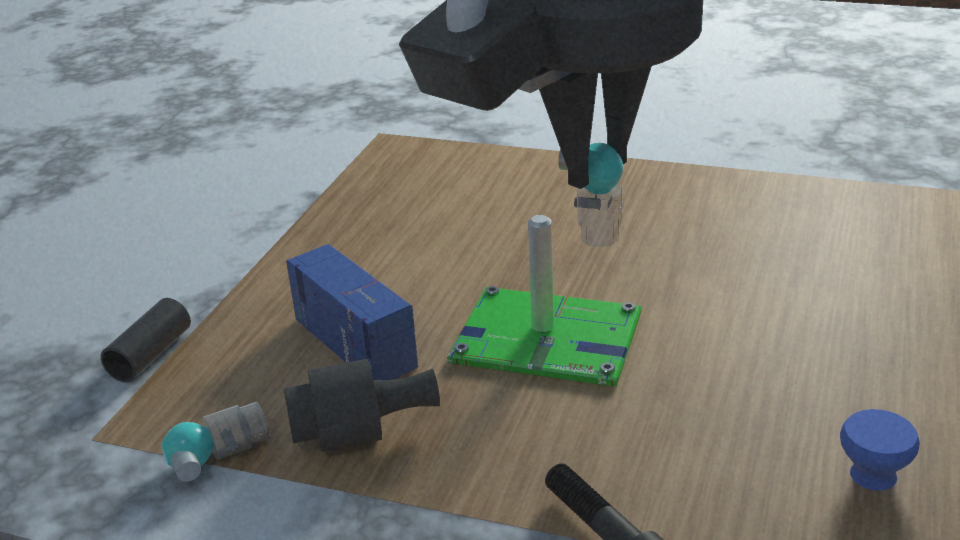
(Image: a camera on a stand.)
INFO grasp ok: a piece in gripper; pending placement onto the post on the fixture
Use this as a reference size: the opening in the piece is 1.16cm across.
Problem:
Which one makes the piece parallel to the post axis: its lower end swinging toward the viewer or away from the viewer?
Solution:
away
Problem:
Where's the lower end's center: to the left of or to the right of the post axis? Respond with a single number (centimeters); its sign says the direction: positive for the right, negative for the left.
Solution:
+2.66
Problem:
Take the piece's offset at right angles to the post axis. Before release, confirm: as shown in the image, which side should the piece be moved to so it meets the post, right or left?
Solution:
Left
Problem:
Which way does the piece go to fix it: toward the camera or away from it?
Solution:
Away from the camera, 20.7 mm.
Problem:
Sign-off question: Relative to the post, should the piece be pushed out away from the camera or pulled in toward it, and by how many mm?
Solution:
Out away from the camera, 20.7 mm
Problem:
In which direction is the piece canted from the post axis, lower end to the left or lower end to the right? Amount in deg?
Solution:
right, 0.8°
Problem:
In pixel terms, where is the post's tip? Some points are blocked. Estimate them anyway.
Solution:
(539, 218)
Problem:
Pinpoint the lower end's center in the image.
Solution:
(600, 238)
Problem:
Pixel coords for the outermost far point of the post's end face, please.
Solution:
(539, 214)
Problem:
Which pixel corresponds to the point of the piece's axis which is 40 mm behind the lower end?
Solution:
(598, 153)
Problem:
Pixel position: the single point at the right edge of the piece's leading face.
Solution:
(619, 237)
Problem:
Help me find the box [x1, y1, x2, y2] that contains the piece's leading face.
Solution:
[581, 229, 619, 247]
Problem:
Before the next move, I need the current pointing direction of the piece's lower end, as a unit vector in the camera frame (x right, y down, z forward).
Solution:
[0.06, 0.87, 0.49]
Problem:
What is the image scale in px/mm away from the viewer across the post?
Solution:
1.1
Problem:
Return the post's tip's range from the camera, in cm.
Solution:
51.9 cm
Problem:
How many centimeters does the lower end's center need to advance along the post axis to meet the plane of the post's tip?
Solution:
0.13 cm
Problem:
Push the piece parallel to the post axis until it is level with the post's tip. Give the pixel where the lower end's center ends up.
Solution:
(600, 241)
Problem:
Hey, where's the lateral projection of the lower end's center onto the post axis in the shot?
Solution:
(539, 216)
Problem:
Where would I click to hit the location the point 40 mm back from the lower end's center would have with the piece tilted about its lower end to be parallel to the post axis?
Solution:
(600, 155)
